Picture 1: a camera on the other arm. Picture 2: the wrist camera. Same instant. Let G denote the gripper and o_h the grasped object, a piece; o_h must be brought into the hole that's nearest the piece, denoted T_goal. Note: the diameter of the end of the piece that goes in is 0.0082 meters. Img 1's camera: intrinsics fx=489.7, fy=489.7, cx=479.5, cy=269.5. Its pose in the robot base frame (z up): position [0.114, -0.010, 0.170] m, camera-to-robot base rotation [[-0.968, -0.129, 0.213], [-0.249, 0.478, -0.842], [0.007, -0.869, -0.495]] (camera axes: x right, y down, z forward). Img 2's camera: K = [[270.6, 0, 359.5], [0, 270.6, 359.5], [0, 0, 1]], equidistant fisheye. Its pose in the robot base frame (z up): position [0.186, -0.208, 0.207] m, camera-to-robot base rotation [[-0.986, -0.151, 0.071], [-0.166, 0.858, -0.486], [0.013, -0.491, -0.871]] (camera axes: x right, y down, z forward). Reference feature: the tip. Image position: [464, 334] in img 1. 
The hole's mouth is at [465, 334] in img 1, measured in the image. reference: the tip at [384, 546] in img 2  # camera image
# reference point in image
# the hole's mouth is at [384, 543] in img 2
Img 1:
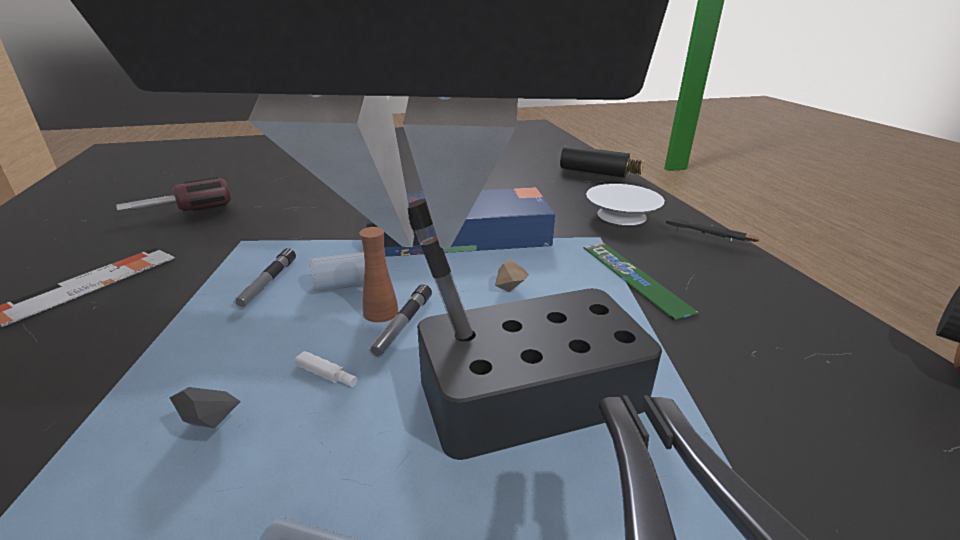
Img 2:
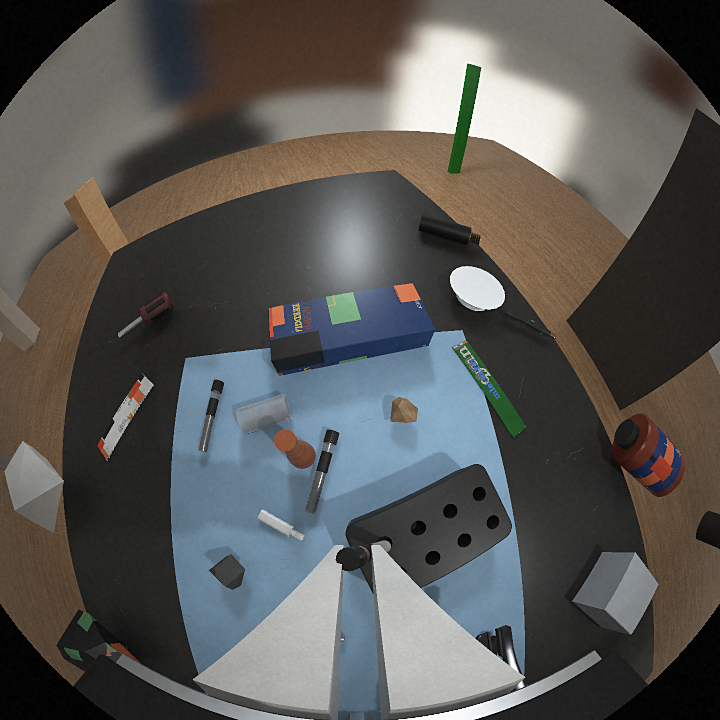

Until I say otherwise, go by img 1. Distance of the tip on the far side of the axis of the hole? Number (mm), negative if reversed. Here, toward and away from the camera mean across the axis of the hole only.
-1.7
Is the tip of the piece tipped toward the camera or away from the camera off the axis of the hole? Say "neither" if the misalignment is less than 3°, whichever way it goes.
toward
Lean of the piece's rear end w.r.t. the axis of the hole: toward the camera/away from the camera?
away
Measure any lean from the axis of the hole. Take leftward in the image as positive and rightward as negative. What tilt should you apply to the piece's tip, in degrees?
18°
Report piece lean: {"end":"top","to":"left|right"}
{"end":"top","to":"left"}
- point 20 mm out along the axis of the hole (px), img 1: [464, 298]
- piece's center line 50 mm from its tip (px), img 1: [427, 234]
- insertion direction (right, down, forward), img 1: [-0.01, 0.87, 0.50]
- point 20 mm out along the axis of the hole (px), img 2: [387, 549]
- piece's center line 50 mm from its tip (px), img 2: [358, 555]
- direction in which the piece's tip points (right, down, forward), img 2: [0.30, 0.54, 0.78]
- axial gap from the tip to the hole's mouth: 1.4 mm
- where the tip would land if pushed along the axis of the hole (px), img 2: [384, 546]
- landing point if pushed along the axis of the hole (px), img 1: [464, 337]
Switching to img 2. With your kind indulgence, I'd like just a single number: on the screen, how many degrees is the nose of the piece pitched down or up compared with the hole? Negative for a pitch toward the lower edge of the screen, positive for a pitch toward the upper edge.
-5°
